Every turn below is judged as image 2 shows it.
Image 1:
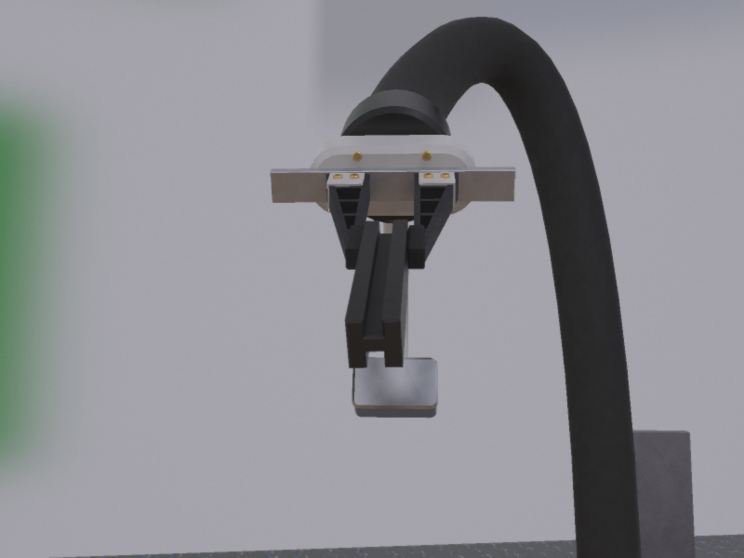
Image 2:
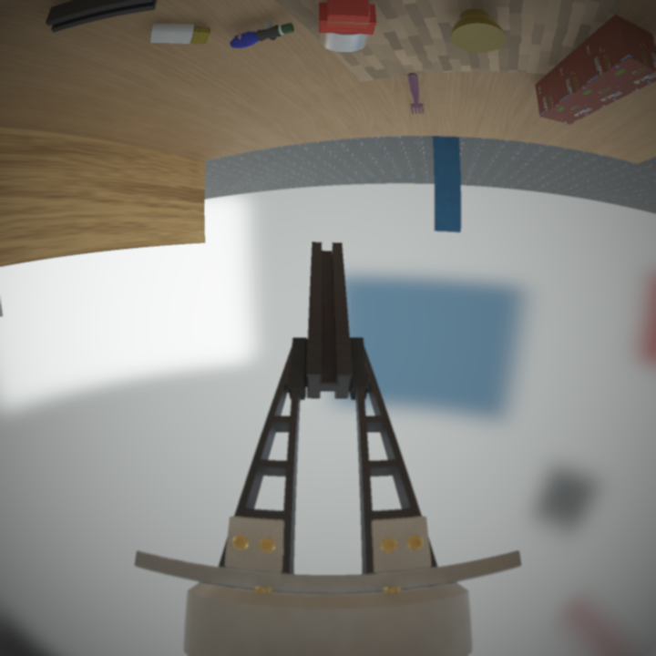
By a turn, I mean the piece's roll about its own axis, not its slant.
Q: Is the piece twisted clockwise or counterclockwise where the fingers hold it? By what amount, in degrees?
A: Clockwise, 2°
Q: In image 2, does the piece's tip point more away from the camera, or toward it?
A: Away
